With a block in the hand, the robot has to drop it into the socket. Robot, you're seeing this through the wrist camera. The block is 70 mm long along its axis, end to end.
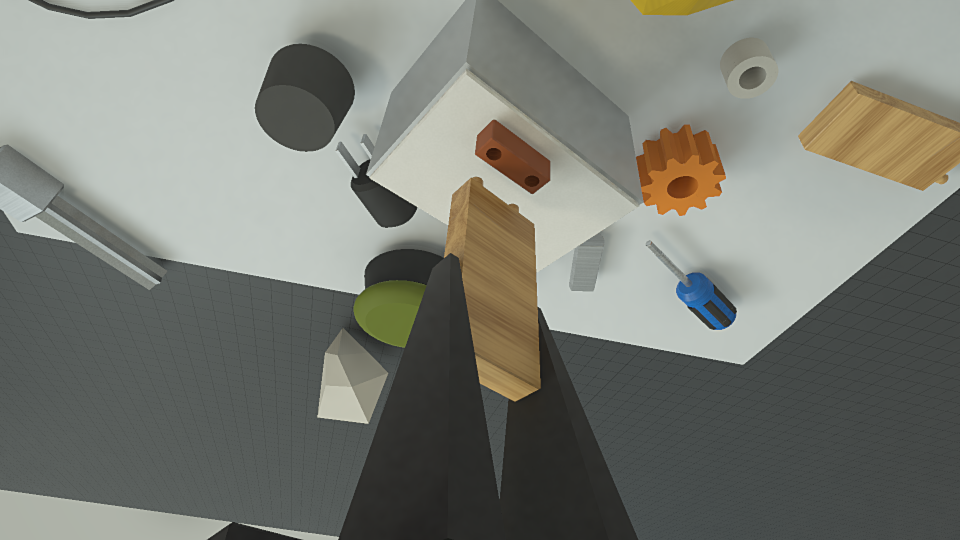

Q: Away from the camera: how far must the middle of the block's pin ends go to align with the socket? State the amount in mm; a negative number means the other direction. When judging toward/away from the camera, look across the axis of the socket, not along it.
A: -11.4
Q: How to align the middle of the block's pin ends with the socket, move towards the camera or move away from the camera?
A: towards
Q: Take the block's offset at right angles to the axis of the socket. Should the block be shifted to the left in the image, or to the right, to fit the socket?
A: It should be shifted to the right.
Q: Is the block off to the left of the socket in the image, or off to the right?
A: It's off to the left.
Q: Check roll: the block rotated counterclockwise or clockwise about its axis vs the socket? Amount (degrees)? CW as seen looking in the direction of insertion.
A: 2 deg clockwise
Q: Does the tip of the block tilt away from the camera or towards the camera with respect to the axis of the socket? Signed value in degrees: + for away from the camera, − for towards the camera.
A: 4
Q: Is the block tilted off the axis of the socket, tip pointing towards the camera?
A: no
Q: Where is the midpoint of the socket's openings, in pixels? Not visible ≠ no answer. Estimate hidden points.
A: (513, 168)
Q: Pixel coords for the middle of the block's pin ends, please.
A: (494, 194)
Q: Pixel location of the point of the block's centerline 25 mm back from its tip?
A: (492, 246)
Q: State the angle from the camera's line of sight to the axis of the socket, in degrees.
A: 40
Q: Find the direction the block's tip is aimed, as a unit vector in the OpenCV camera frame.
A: [0.04, -0.72, 0.69]
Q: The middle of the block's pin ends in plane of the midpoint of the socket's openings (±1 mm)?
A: yes
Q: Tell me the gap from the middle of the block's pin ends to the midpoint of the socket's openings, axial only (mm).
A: 0.5
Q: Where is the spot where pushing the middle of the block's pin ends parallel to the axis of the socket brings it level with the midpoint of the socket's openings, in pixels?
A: (494, 193)
